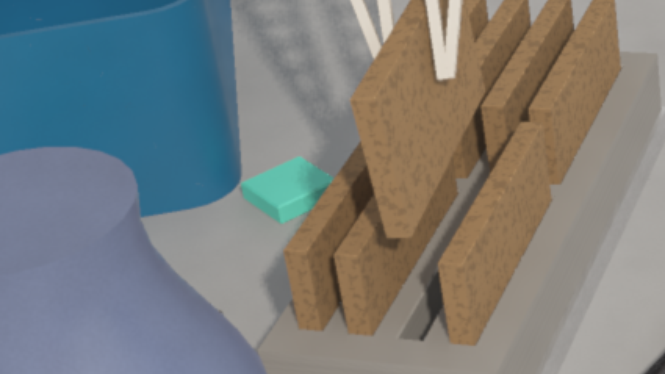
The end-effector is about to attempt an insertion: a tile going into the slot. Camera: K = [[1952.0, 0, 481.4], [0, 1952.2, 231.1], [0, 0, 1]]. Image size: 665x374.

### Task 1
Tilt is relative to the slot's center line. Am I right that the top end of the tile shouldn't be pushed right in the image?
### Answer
No
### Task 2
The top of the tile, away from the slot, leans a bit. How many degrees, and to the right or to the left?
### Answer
5° to the left
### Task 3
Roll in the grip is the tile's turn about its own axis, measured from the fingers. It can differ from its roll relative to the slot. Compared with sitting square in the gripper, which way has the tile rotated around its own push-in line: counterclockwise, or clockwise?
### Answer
It has rotated clockwise, by 17 degrees.
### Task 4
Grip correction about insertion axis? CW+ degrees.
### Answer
-17°
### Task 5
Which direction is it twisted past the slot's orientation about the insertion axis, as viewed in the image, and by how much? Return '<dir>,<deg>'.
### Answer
counterclockwise,2
